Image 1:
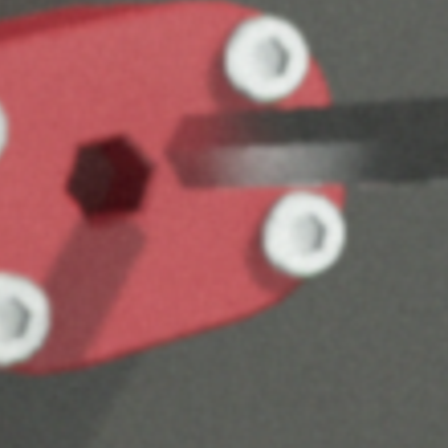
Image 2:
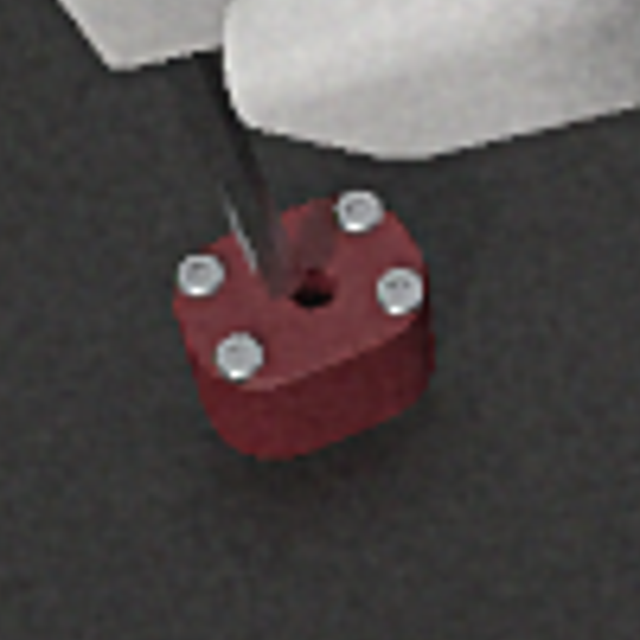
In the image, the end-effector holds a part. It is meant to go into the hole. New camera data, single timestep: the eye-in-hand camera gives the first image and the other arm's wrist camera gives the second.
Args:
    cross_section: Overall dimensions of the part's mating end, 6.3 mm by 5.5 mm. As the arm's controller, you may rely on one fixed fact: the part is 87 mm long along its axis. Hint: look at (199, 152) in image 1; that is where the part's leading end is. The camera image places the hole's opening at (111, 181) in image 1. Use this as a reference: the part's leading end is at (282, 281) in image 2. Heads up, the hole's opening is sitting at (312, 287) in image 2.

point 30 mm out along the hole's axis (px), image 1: (290, 197)
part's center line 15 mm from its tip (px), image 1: (310, 146)
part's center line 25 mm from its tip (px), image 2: (243, 191)
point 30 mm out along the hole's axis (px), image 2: (289, 166)
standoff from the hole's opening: 7 mm
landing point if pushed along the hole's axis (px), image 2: (287, 306)
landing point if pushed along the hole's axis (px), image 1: (161, 149)
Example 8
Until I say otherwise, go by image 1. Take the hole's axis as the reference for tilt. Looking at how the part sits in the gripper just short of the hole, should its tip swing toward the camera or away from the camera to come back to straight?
Its tip should swing 5° away from the camera.
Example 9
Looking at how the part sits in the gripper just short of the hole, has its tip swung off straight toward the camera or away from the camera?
Its tip has swung 5° toward the camera.
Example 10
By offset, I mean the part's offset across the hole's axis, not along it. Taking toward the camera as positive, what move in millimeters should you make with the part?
4 mm
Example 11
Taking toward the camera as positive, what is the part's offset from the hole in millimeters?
-4 mm
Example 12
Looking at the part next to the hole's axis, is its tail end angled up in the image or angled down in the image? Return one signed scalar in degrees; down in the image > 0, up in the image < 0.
-3
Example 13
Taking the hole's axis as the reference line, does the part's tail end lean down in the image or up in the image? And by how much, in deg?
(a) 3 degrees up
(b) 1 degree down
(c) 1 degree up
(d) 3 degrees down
a
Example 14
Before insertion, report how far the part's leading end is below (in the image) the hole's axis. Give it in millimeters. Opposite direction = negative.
-3
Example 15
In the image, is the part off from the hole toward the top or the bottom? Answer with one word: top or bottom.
top
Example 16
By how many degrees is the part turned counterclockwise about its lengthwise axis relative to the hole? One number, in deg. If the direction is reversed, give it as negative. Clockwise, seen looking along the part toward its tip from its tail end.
-14
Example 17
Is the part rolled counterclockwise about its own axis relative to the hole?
no
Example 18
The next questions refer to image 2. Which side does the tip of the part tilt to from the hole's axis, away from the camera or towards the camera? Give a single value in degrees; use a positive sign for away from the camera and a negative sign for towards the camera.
3
